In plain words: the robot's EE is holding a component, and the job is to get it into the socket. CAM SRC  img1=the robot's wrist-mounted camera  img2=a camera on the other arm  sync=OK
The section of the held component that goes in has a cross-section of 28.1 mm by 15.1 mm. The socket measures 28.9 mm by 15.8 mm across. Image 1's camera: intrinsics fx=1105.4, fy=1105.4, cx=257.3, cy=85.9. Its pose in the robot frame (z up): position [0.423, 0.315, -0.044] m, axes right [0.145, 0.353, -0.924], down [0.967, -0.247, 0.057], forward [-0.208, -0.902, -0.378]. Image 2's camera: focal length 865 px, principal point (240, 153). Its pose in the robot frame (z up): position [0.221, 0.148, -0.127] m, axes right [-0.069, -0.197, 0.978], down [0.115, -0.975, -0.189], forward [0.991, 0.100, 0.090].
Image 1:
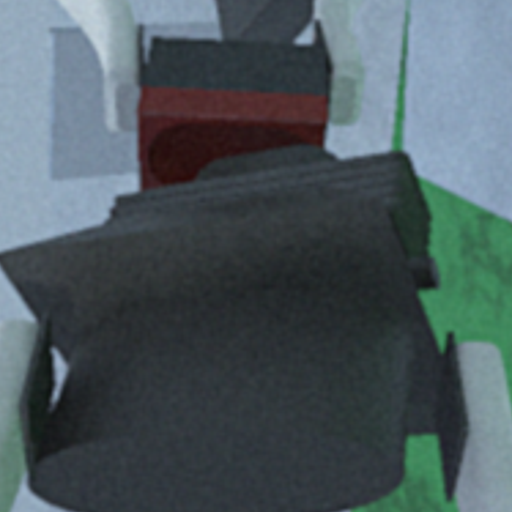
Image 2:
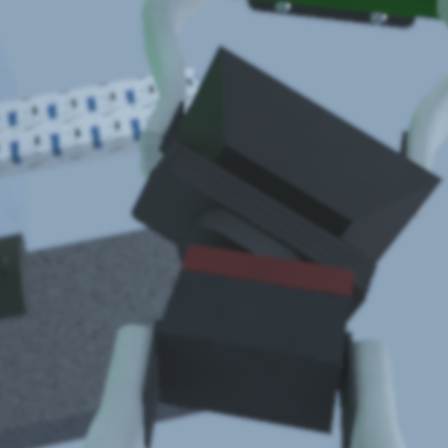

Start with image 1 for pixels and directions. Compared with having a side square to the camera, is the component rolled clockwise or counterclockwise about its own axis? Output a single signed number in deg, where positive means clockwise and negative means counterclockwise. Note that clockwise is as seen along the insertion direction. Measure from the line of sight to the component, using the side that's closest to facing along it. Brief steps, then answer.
Across its leading end, its midline runs from (203, 194) to (349, 171)
Square to the camera, that would run from (198, 165) to (350, 201)
So it's rolled about 30° counterclockwise
Answer: -30
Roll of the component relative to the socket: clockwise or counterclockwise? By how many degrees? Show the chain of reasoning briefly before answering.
Across its leading end, its midline runs from (203, 194) to (349, 171)
Matched to the socket, that would run from (198, 172) to (352, 194)
So it's rolled about 22° counterclockwise
Answer: 22 deg counterclockwise
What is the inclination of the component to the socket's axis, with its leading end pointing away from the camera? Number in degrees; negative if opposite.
-3
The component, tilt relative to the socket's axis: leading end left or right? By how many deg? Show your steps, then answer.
Leading end at (274, 183)
50 mm back along its center line: (215, 434)
If it were straight, that would be at (267, 426)
The difference has a component of 51.8 px left
At about 7.48 px/mm, that's 51.8 / 7.48 = 6.9 mm
Its rear end leans asin(6.9 / 50) = 8° that way, so its leading end points right
Answer: 8 deg right
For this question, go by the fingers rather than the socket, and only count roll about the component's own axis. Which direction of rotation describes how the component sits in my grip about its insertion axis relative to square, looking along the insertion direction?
Counterclockwise
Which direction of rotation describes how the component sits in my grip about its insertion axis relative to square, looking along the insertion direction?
Counterclockwise
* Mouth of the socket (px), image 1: (230, 161)
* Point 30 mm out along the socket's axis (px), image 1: (220, 286)
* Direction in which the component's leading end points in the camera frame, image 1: [0.17, -0.61, 0.78]
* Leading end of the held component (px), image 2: (235, 272)
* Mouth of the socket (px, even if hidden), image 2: (268, 291)
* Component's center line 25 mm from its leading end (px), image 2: (271, 207)
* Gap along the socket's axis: 4.6 mm
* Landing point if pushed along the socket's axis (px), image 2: (230, 287)
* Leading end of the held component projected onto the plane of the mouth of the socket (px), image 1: (275, 166)
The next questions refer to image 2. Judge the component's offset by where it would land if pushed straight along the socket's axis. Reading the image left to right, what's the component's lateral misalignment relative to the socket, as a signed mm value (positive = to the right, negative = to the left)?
-7.6 mm
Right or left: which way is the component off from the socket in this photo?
It's off to the left.
